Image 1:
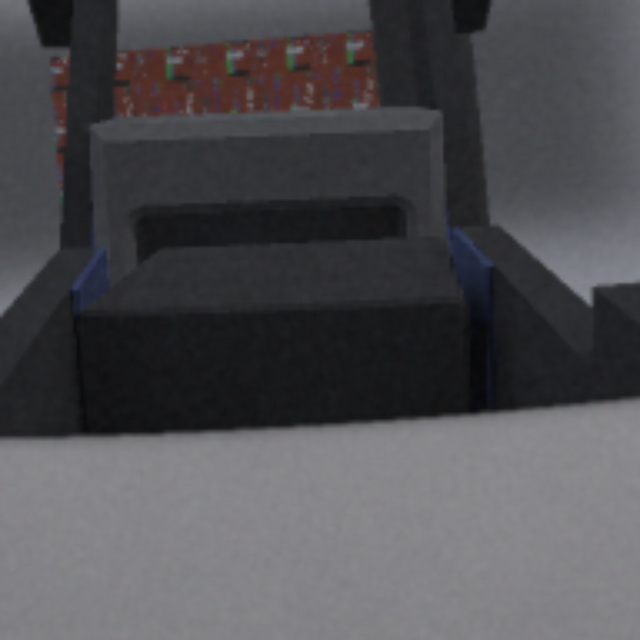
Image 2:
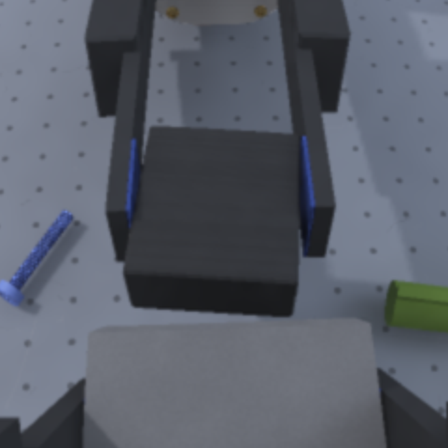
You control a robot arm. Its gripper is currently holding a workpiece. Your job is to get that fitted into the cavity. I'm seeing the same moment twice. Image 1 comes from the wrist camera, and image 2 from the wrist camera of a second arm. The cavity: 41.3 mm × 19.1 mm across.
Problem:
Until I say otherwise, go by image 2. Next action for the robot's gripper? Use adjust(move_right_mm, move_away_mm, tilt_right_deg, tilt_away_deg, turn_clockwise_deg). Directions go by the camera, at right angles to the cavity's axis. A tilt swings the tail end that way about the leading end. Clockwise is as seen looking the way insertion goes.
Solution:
adjust(4.0, -1.9, -6, 0, 1)
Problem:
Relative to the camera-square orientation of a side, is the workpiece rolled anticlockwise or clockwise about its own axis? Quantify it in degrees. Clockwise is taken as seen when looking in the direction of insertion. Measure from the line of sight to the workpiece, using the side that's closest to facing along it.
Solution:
3.9° clockwise
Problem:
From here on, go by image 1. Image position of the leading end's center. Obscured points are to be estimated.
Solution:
(303, 306)
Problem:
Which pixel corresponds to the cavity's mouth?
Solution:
(272, 274)
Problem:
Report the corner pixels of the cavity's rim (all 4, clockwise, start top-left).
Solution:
(133, 216), (407, 205), (411, 329), (140, 340)
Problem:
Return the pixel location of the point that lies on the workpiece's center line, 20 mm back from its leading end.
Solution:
(291, 338)
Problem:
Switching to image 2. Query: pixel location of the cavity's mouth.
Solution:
(229, 364)
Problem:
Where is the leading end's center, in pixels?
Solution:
(210, 296)
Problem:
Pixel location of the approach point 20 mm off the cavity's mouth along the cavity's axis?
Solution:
(227, 284)
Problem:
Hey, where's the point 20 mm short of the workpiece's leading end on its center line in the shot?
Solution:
(217, 226)
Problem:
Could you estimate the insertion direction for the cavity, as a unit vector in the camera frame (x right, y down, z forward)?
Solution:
[0.06, 0.88, -0.48]
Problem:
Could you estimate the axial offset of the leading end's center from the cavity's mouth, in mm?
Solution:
18.0
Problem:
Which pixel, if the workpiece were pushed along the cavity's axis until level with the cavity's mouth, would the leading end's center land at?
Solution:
(212, 367)
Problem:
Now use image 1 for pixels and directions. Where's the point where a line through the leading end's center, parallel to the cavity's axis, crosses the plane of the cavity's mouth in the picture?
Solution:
(300, 284)
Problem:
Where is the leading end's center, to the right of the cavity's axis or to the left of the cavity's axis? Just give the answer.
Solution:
right
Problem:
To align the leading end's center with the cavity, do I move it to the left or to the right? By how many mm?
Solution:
4.1 mm left
